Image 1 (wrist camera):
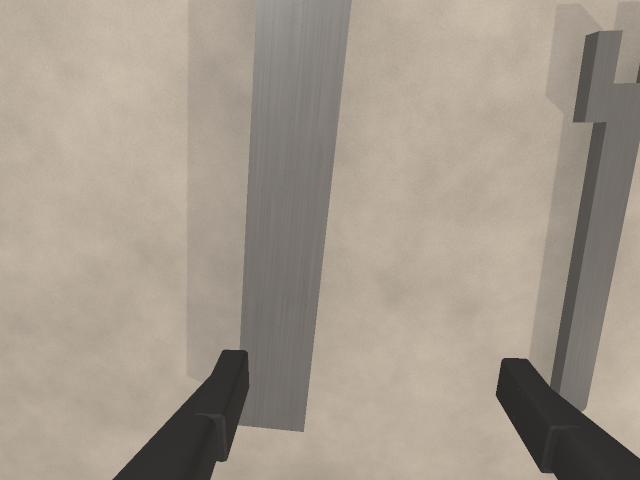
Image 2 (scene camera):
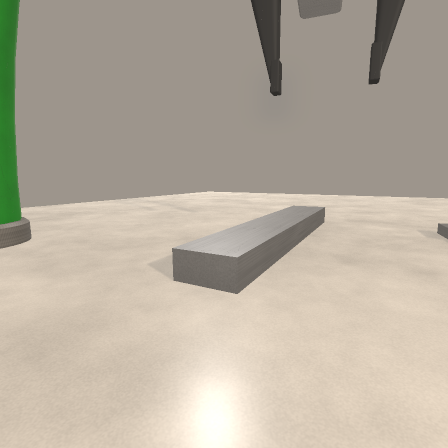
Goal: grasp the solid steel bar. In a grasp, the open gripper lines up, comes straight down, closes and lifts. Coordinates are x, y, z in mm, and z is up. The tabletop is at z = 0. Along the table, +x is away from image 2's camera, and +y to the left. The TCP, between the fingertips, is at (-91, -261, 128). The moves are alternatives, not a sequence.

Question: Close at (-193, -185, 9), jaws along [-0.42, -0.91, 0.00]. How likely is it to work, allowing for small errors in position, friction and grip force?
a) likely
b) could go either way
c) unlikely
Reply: c

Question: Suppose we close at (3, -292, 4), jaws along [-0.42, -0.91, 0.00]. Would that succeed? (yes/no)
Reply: no

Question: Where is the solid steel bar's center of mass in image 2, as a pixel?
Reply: (277, 230)

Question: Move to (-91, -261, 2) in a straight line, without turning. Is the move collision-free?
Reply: No.

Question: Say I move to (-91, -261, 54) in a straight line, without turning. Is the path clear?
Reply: Yes.

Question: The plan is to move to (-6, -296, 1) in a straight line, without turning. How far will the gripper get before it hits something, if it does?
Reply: About 134 mm
